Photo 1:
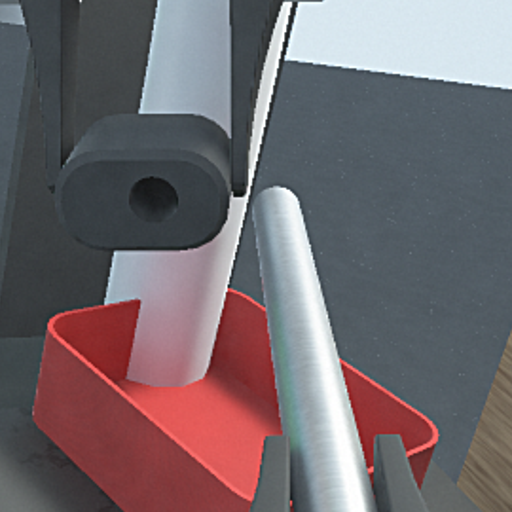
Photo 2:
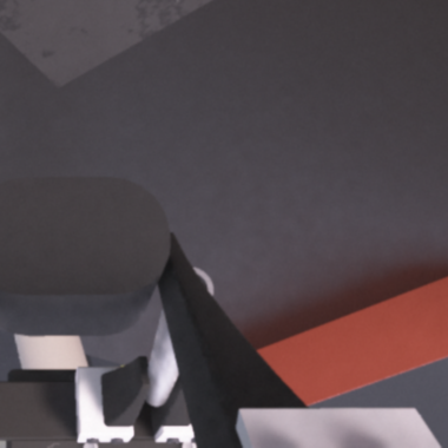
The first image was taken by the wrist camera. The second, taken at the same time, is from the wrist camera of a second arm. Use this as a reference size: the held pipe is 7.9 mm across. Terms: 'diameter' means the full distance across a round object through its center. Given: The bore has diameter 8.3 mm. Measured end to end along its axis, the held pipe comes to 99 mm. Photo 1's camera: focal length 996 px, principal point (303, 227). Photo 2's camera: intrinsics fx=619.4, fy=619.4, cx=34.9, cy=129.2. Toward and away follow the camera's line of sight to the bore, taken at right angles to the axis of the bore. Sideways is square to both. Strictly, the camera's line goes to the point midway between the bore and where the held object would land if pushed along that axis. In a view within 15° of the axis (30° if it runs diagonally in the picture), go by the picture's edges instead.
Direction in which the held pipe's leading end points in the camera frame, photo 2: [-0.10, -0.54, -0.83]
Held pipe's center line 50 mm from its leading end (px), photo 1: (305, 361)
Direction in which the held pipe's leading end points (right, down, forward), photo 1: [-0.10, -0.38, 0.92]
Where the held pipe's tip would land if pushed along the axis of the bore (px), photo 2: (193, 283)

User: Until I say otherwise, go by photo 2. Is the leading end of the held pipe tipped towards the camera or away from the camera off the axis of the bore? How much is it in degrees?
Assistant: Towards, 2°

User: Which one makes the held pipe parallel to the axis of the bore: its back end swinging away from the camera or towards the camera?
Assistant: Towards
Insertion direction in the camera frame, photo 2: [-0.01, -0.55, -0.84]
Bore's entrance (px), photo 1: (153, 200)

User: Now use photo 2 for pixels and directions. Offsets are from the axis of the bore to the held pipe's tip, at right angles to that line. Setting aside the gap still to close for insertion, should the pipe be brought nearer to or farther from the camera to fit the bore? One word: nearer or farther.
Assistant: nearer

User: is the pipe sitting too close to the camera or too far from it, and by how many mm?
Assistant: too far from the camera, 9 mm
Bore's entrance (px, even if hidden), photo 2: (77, 288)
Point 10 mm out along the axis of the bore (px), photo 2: (74, 306)
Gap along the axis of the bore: 3 mm

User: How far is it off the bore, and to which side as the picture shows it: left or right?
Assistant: 18 mm to the right

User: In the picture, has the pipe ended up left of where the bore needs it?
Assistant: No
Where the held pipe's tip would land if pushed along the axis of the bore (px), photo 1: (276, 203)

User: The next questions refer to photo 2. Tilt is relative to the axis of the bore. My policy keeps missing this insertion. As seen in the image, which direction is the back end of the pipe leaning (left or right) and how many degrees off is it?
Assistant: Right, 4 degrees

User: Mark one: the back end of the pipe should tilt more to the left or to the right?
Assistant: left
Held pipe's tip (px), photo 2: (190, 287)
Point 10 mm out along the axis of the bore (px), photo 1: (145, 222)
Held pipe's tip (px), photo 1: (275, 209)
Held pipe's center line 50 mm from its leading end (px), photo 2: (168, 355)
